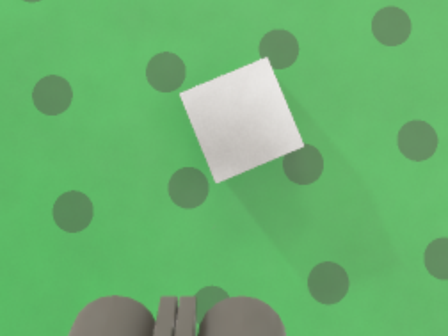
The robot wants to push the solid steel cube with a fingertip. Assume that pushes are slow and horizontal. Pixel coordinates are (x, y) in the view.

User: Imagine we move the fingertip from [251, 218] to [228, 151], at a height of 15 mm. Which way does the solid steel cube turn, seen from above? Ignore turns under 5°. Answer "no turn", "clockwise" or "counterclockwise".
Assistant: clockwise
